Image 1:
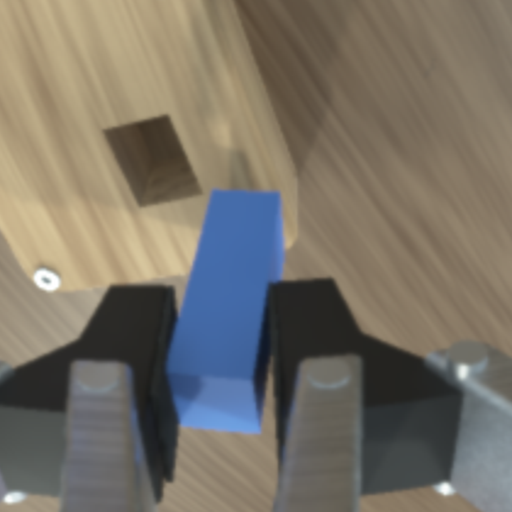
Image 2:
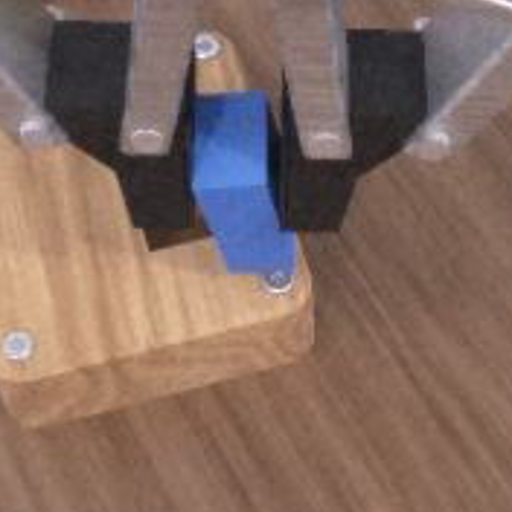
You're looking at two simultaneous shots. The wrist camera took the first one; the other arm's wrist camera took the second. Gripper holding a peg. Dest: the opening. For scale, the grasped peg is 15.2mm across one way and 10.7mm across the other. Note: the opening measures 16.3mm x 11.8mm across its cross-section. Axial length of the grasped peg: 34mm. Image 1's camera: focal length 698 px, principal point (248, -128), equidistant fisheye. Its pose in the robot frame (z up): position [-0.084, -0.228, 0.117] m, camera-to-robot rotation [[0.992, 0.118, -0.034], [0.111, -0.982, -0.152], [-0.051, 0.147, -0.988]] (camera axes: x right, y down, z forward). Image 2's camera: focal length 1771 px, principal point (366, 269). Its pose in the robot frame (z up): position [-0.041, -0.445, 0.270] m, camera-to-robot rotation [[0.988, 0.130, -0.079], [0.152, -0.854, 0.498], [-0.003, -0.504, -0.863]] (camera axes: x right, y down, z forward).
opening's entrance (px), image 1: (153, 163)
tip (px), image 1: (249, 223)
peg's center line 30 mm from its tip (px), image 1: (219, 378)
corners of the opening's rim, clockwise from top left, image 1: (102, 129), (168, 113), (204, 194), (139, 208)
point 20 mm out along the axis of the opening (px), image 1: (129, 235)
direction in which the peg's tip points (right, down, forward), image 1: [0.13, -0.31, 0.94]
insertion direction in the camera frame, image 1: [0.05, -0.15, 0.99]
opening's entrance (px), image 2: (172, 204)
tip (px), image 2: (263, 228)
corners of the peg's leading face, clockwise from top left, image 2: (231, 188), (295, 184), (296, 270), (230, 273)
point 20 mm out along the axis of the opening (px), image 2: (160, 136)
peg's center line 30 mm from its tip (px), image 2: (234, 152)
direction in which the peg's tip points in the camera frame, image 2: [0.09, 0.36, 0.93]
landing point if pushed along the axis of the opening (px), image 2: (264, 246)
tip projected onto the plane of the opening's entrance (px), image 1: (251, 204)
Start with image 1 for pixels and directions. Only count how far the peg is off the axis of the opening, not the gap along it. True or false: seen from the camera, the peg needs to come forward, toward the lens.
True
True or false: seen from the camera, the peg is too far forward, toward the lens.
False
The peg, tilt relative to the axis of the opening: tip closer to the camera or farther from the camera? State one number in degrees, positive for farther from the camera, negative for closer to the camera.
-10
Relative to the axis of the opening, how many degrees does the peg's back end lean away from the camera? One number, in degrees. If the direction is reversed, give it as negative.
10
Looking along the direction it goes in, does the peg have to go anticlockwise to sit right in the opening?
Yes
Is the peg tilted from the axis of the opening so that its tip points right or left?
right
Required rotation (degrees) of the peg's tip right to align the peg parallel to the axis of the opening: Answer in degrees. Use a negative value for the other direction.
-3
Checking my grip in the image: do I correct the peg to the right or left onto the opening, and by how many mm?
Left, 17.2 mm
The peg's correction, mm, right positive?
-17.2 mm
